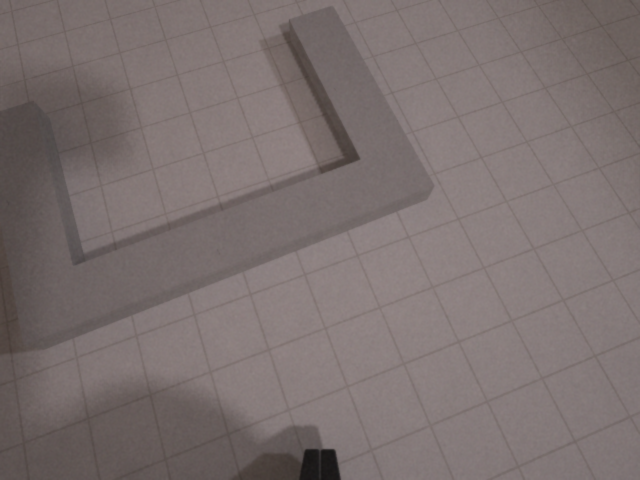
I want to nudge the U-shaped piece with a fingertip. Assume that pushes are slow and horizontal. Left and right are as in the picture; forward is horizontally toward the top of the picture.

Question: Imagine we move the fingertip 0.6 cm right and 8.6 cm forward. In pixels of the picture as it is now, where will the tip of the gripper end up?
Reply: (337, 178)

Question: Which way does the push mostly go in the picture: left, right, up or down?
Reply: up

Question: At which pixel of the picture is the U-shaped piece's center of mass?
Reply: (215, 187)

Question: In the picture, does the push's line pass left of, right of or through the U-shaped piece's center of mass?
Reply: Right of it

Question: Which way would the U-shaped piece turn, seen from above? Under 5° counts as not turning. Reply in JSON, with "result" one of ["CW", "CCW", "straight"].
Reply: {"result": "CCW"}

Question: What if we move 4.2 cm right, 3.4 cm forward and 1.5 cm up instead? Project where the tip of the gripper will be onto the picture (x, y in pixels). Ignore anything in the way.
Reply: (481, 329)

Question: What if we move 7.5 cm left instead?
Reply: (38, 466)
